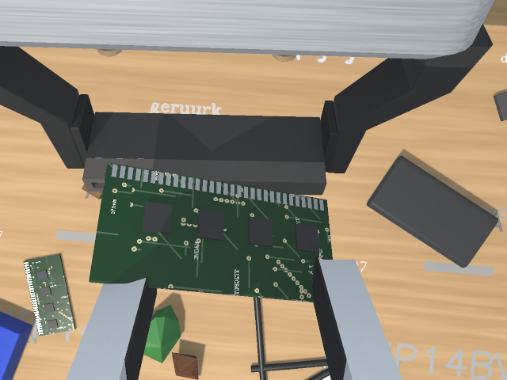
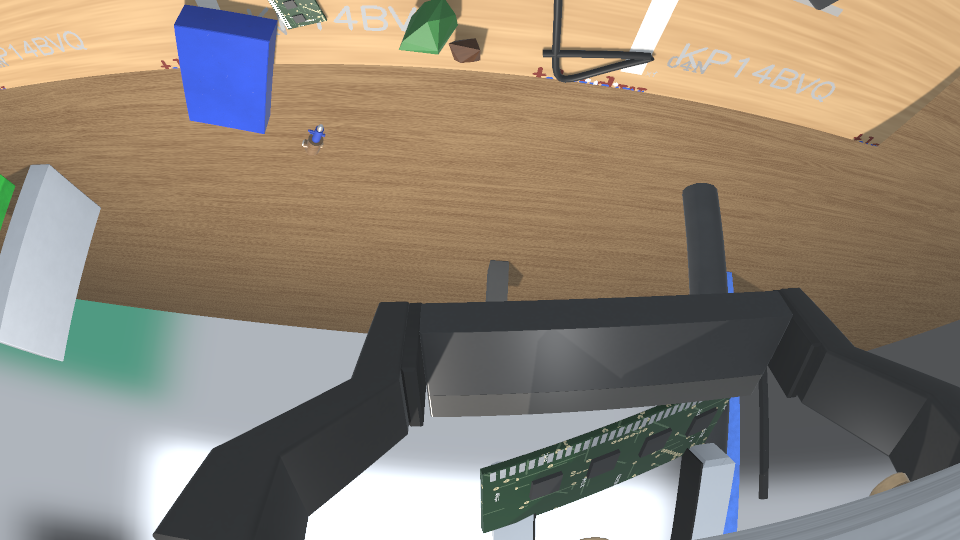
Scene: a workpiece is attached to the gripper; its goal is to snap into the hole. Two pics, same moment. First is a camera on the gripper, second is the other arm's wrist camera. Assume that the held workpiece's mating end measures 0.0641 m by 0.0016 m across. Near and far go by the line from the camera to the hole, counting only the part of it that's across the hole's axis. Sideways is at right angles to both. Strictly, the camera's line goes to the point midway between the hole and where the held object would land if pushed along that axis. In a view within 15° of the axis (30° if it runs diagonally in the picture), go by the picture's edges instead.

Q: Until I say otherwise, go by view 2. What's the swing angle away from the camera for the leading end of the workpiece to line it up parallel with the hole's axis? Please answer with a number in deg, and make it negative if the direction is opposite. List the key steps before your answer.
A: Leading end at (628,420)
30 mm back along its center line: (602,485)
If it were straight, that would be at (603,487)
The difference has a component of 2.1 px farther from the camera
At about 3.43 px/mm, that's 2.1 / 3.43 = 0.6 mm
Its back end leans asin(0.6 / 30) = 1° that way, so its leading end points closer to the camera
So: +1

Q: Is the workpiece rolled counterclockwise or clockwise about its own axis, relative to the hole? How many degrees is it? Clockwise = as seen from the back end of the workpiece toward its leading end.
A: clockwise, 18°

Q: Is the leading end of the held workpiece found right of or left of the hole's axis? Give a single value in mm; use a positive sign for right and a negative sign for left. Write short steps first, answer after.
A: Leading end at (628,420), hole at (600,395)
Gap along the axis ≈ 1.8 mm
Pushed straight in, it lands at (630,415)
Its miss has a component of 34.7 px right
Scale that way ≈ 4.8 px/mm
Offset = 34.7 / 4.8 = 7.2 mm
So: +7.2

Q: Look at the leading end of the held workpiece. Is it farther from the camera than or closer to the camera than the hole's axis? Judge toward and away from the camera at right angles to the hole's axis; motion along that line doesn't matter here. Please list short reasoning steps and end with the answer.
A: View 2: leading end at (628,420), hole at (600,395)
View 1: leading end at (224,183), hole at (206,187)
Let g be the gap along the axis, d the offset away from view 2's camera, and s the offset to the right in view 2
s ≈ 7.2 mm
In view 2 it looks 3.5 mm out along the axis: 0.63 g - 0.78 d + 0.04 s = 3.5
In view 1 it looks -1.3 mm out along the axis: 0.87 g + 0.43 d - 0.24 s = -1.3
Solving: g = 1.8 mm, d = -2.7 mm
So: closer

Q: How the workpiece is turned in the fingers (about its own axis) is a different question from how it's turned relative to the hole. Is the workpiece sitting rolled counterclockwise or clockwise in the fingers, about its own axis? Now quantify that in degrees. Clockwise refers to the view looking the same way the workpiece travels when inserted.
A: clockwise, 18°

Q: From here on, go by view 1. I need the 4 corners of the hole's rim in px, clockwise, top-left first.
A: (90,182), (318,186), (316,191), (93,188)

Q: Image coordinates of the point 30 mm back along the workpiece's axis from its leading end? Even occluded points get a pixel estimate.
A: (222,287)

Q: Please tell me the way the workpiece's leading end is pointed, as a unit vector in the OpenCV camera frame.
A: [-0.01, -0.88, 0.47]

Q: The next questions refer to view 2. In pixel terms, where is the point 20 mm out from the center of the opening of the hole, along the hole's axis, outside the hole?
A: (586,446)

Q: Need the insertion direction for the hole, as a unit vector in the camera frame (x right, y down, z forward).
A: [-0.01, -0.78, -0.63]

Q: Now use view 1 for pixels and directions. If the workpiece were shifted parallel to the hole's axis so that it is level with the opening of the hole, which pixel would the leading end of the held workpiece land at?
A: (224,177)

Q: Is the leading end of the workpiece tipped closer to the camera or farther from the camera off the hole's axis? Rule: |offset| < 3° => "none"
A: none
